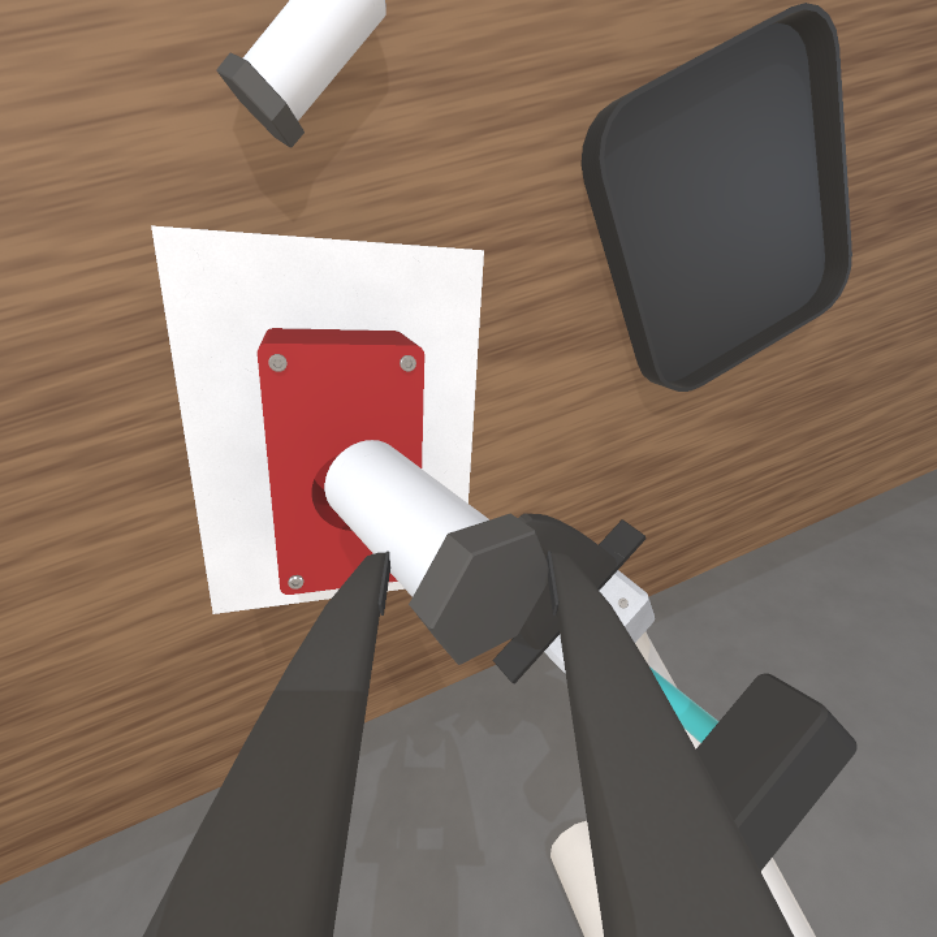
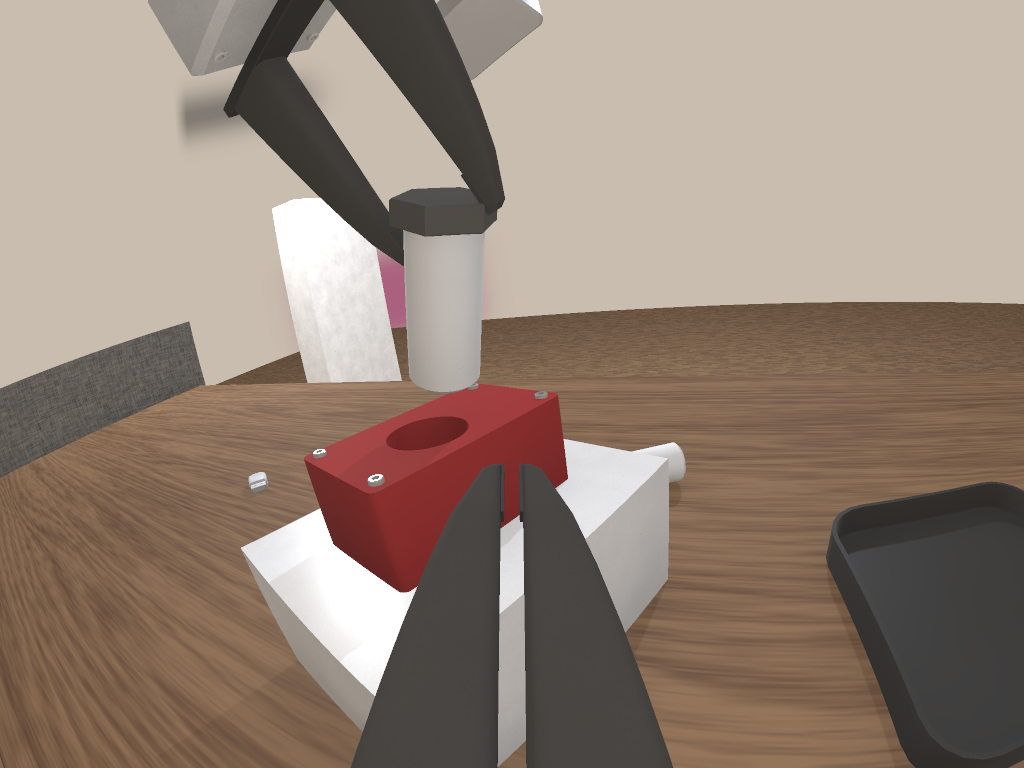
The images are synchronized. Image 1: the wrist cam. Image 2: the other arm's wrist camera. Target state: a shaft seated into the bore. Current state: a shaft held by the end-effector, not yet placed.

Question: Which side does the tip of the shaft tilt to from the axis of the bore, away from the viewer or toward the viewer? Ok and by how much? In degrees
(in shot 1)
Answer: 8.5° toward
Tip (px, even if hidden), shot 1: x=362, y=477
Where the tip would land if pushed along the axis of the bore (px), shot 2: x=453, y=419

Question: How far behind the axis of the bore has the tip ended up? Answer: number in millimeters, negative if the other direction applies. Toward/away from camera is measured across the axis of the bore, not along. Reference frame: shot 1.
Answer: -12

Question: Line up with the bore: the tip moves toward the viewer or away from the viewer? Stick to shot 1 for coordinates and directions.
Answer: Away
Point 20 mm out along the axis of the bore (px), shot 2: x=415, y=378
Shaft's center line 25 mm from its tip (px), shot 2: x=443, y=312
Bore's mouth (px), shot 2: x=427, y=432
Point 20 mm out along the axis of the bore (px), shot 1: x=364, y=518

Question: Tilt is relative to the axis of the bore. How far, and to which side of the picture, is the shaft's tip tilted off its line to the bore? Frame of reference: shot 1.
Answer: 18.3° to the left

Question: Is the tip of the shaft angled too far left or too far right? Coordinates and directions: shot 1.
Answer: Too far left
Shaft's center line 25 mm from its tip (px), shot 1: x=404, y=515
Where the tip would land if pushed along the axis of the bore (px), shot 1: x=357, y=457
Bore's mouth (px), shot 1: x=357, y=491
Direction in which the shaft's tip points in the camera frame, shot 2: [-0.06, 0.84, 0.54]
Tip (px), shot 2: x=444, y=376

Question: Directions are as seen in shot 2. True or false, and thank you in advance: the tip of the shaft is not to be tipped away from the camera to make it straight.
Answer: True

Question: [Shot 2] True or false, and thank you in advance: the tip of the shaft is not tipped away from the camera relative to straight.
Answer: False
